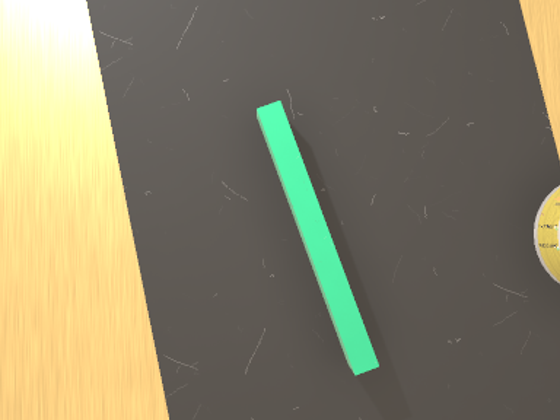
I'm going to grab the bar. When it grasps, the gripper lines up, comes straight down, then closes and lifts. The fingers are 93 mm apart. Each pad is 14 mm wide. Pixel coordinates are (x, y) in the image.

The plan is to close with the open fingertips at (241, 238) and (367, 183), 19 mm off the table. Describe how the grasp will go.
It's held firmly, and lifts cleanly.
